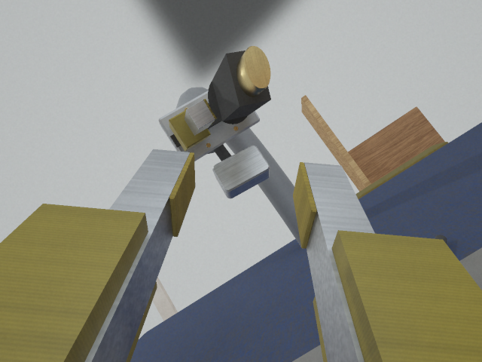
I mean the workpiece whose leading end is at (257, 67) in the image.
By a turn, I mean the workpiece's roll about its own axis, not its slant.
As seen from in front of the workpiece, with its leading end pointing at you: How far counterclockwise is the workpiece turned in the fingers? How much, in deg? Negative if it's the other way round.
-17
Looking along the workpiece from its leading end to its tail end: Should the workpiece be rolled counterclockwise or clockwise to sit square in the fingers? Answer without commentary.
Counterclockwise
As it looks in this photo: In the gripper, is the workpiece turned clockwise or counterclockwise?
Clockwise
